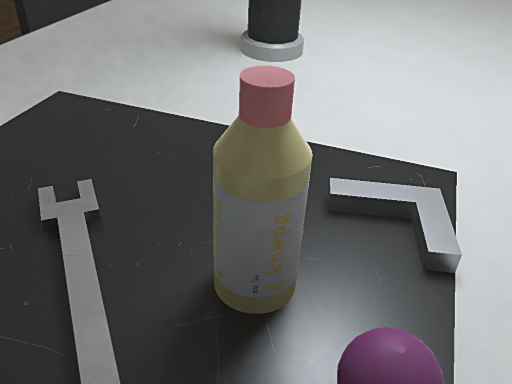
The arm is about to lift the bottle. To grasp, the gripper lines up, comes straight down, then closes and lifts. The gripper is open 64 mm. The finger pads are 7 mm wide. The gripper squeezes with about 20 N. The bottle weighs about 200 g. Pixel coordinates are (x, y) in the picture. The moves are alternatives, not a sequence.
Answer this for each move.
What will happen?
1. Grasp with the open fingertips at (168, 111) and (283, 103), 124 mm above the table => It slips out as the fingers close.
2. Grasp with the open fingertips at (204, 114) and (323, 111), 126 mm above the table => It's held firmly, and lifts cleanly.
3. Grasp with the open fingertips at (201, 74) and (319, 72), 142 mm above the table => A finger catches its edge, and pushes it aside.
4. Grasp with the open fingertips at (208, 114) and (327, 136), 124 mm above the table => It's held firmly, and lifts cleanly.
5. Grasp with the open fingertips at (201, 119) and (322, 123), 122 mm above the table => It's held firmly, and lifts cleanly.
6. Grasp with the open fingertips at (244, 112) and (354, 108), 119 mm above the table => A finger hits the bottle on the way in.
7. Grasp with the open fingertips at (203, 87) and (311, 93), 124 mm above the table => The fingers miss it, and close on air.
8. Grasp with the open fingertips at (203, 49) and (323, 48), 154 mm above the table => The fingers miss it, and close on air.
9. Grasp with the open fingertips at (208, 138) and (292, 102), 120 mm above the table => It's held firmly, and lifts cleanly.
